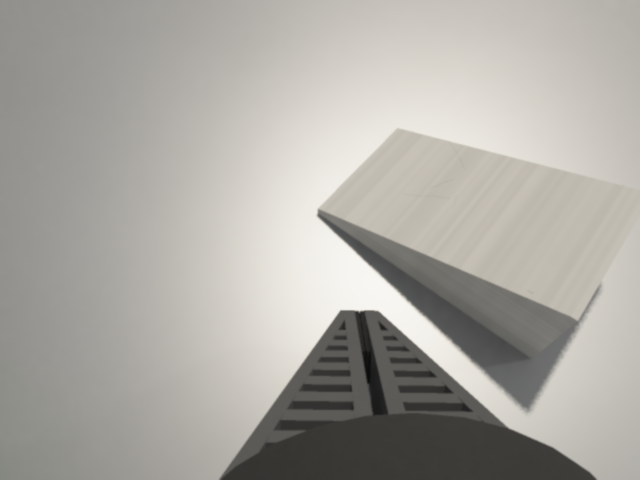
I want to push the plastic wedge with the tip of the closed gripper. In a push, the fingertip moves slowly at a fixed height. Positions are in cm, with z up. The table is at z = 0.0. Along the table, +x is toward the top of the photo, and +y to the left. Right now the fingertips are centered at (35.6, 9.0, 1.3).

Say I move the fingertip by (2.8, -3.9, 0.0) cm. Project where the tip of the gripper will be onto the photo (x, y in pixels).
(470, 246)

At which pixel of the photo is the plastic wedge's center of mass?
(493, 232)

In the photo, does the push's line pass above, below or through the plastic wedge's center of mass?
Through it

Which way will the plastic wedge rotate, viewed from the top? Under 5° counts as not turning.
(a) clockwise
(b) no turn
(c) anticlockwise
b
